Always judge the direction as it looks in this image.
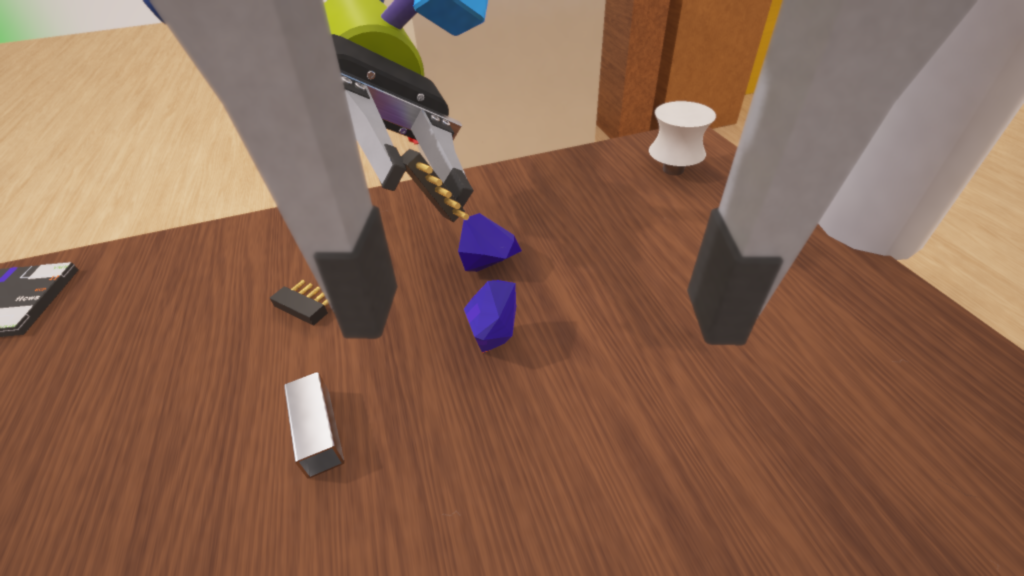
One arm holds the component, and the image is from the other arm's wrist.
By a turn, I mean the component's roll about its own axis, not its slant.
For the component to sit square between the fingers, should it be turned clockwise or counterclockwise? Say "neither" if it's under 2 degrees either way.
Counterclockwise
